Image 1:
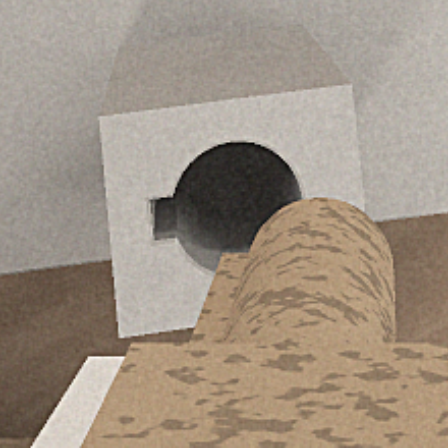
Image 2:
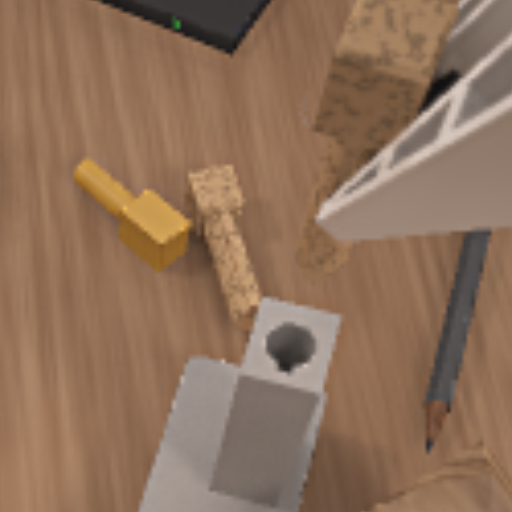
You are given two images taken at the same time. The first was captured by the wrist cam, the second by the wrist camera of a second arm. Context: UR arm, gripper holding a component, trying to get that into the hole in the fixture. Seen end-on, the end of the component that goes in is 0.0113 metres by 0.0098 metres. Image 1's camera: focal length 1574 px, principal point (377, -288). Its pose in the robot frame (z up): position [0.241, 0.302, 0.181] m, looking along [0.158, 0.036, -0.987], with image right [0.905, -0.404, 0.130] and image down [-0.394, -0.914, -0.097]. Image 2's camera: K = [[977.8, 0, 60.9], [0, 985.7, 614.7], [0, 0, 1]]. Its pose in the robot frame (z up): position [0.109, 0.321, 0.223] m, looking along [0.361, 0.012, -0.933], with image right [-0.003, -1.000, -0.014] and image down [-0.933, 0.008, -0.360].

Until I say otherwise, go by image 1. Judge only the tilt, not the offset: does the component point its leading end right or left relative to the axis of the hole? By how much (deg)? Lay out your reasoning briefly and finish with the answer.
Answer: Leading end at (320, 272)
20 mm back along its center line: (306, 375)
If it were straight, that would be at (355, 367)
The difference has a component of 48.5 px left
At about 18.63 px/mm, that's 48.5 / 18.63 = 2.6 mm
Its rear end leans asin(2.6 / 20) = 7° that way, so its leading end points right
So: right, 7 deg
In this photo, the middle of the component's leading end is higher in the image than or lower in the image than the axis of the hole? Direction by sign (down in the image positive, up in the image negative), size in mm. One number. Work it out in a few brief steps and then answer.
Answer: Leading end at (320, 272), hole at (237, 208)
Gap along the axis ≈ 22.0 mm
Pushed straight in, it lands at (294, 202)
Its miss has a component of 4.6 px up in the image
Scale that way ≈ 12.88 px/mm
Offset = 4.6 / 12.88 = 0.4 mm
So: -0.4
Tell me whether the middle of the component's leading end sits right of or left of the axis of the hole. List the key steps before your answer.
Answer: Leading end at (320, 272), hole at (237, 208)
Gap along the axis ≈ 22.0 mm
Pushed straight in, it lands at (294, 202)
Its miss has a component of 56.7 px right
Scale that way ≈ 12.57 px/mm
Offset = 56.7 / 12.57 = 4.5 mm
So: right
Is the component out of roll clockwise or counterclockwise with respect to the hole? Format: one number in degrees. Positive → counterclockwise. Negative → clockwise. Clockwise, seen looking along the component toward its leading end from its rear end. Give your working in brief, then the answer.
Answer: Across its leading end, its midline runs from (234, 272) to (405, 272)
Matched to the hole, that would run from (234, 282) to (405, 263)
So it's rolled about 6° clockwise
So: -6
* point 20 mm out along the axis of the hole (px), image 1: (250, 273)
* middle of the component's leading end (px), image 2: (321, 253)
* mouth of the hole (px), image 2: (291, 344)
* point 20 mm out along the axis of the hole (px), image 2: (312, 278)
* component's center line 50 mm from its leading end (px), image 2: (394, 37)
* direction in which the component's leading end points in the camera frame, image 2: [0.05, 0.24, 0.97]
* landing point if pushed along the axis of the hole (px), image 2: (296, 327)
